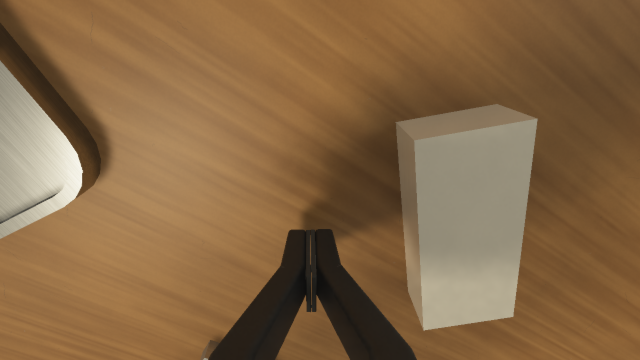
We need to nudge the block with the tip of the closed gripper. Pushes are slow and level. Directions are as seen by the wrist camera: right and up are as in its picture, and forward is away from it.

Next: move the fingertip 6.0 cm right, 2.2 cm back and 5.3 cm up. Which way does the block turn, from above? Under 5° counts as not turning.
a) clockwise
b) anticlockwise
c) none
a

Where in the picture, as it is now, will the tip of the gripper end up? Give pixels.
(444, 137)

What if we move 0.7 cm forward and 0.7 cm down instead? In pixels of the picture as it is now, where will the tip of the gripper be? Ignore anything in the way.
(311, 255)

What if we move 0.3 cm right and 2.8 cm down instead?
(316, 299)

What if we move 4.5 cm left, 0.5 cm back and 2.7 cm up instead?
(220, 192)
